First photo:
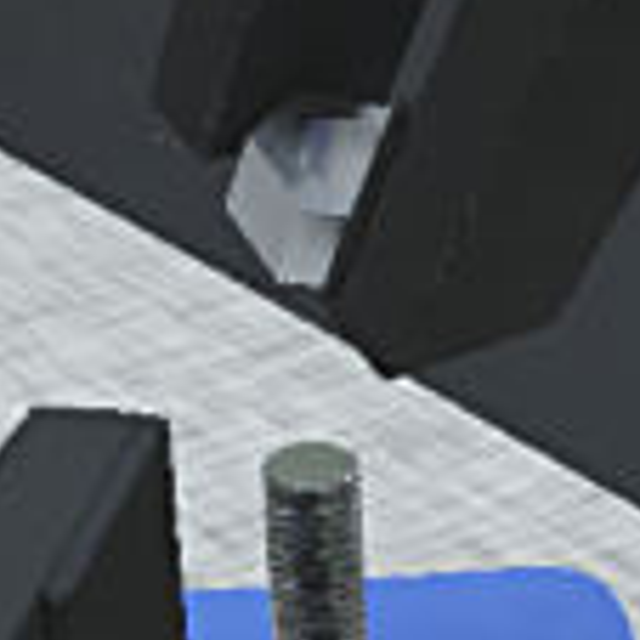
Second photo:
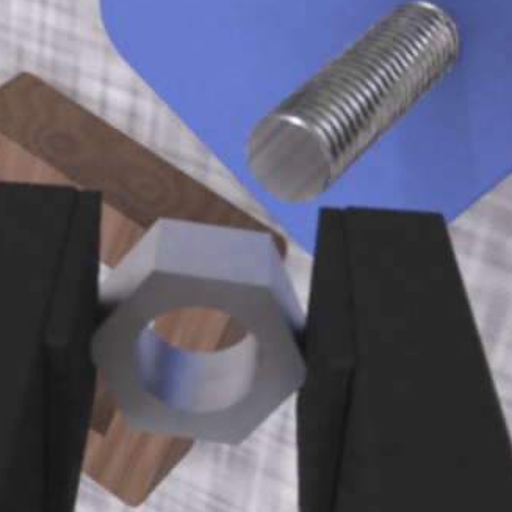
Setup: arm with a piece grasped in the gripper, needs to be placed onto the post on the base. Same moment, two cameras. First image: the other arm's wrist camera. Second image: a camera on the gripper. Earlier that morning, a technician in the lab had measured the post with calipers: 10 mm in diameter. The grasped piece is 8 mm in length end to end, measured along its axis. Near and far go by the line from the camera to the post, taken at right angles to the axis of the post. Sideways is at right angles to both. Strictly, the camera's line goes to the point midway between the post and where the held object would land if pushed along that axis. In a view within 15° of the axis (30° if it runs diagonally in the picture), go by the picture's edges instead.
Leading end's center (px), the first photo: (325, 228)
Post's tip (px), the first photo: (310, 462)
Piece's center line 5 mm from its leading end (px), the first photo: (341, 187)
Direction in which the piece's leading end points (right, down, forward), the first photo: [-0.34, 0.62, 0.71]
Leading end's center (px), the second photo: (201, 303)
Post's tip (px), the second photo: (286, 160)
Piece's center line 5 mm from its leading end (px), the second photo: (199, 336)
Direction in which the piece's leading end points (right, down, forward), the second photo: [0.10, -0.51, 0.86]
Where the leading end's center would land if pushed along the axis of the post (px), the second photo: (329, 180)
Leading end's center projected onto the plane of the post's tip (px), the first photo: (335, 482)

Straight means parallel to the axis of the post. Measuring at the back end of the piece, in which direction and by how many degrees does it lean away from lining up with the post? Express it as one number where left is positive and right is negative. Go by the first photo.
-17°

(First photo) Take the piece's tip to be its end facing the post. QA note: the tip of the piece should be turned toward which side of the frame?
Right

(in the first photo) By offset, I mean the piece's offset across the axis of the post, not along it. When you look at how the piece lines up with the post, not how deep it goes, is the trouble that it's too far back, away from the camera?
No

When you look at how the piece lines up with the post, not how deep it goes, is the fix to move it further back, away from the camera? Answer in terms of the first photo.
Yes

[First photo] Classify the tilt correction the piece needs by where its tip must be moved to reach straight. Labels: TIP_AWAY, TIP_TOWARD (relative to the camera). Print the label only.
TIP_TOWARD

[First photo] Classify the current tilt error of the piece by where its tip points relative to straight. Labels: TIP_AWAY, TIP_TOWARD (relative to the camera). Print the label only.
TIP_AWAY
